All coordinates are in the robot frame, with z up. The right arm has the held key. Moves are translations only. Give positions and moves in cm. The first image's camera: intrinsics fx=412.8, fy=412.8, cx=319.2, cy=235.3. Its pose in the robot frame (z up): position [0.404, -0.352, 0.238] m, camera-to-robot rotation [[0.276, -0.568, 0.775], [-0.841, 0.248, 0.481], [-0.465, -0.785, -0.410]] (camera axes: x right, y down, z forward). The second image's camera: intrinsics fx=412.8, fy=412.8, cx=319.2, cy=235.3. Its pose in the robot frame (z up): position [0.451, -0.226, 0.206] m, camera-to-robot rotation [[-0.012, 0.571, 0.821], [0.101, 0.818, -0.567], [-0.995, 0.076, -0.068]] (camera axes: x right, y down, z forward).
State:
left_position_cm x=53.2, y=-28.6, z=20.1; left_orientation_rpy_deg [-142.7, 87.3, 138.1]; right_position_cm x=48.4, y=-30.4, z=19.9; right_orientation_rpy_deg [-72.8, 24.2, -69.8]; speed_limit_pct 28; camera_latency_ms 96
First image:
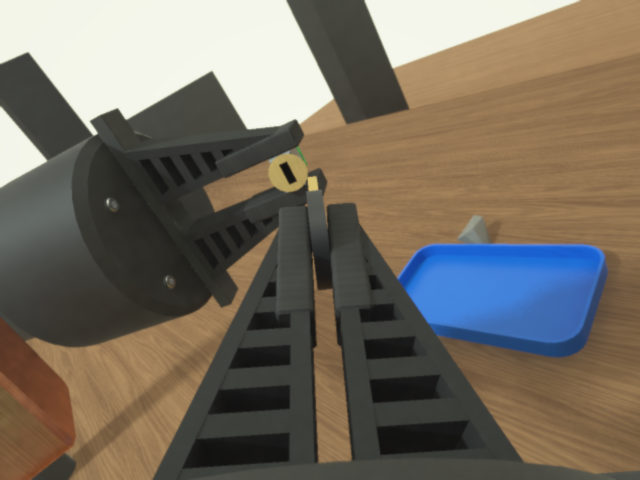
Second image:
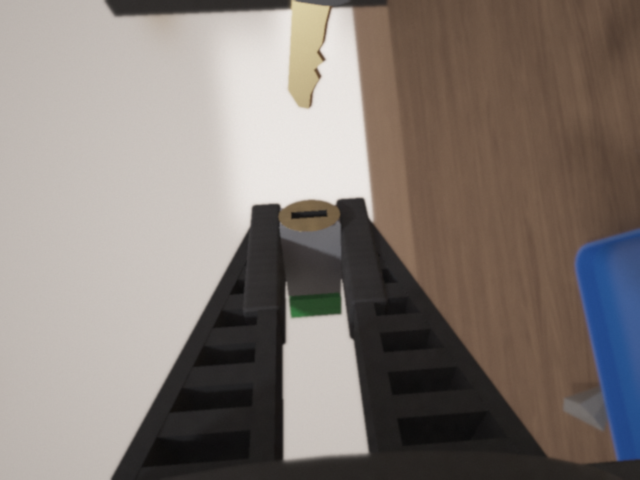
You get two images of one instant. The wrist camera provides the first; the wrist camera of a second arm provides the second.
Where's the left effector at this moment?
x=53.2, y=-28.6, z=20.1
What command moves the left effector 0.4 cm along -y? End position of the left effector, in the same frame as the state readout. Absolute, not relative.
x=53.2, y=-29.0, z=20.1
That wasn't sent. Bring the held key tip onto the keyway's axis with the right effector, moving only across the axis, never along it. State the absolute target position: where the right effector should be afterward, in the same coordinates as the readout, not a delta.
x=48.1, y=-29.6, z=20.0
